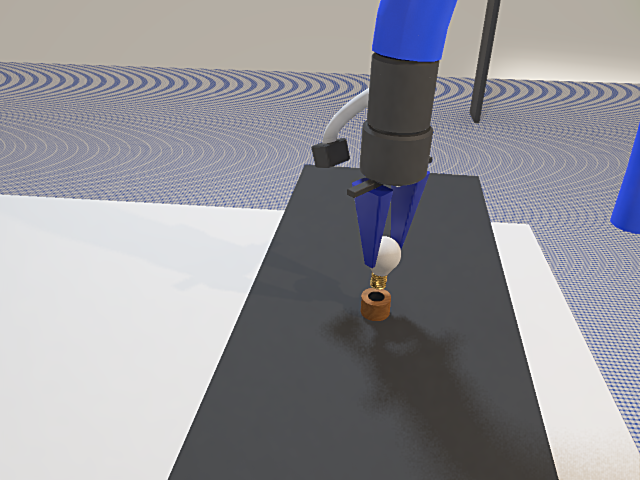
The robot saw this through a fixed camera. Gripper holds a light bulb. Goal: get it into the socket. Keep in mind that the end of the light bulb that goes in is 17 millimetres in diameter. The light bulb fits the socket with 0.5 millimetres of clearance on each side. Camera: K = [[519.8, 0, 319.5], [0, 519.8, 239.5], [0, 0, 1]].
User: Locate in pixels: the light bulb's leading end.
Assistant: x=377, y=285

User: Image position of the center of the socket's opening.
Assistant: x=376, y=296

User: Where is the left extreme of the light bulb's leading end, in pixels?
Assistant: x=370, y=284

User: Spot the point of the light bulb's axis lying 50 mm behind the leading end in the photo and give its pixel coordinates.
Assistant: x=384, y=244

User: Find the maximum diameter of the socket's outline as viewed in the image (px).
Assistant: 17 px

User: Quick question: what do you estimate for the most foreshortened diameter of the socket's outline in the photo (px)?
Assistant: 10 px

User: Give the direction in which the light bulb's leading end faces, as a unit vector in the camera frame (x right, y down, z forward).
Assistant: [-0.10, 0.89, 0.45]

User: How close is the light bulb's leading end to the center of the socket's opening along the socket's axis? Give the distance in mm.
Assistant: 11 mm

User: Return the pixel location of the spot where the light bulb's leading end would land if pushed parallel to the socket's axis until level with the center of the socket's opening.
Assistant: x=376, y=294

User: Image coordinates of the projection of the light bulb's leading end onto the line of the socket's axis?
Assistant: x=377, y=288

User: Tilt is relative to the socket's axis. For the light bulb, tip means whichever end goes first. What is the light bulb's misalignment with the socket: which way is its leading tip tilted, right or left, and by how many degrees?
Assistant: Left, 4 degrees

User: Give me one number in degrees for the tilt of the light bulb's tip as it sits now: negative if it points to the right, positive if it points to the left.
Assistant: +4°

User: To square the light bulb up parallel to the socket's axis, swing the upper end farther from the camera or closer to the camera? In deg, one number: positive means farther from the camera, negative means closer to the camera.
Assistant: -6

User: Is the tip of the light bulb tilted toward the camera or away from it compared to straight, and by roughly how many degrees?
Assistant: Toward the camera, 6°
